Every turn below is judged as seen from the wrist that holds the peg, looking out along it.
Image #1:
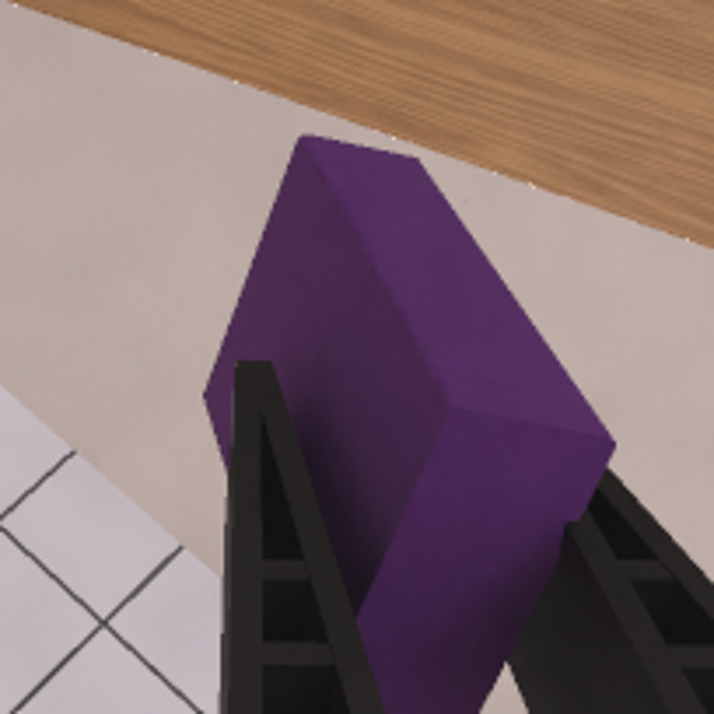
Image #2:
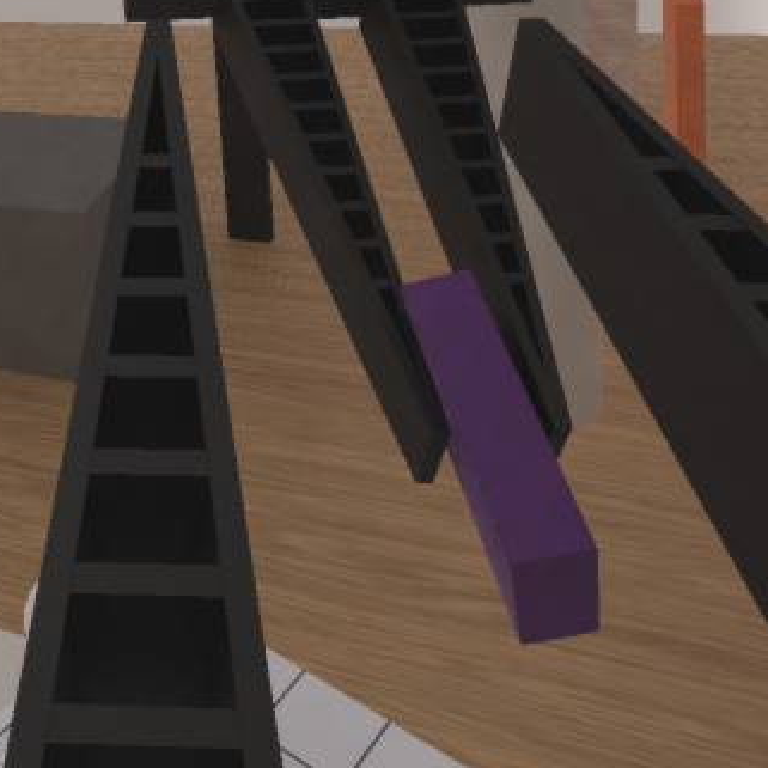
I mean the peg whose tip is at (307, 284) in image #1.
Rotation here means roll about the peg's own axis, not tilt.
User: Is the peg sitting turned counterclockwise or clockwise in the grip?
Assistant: Clockwise
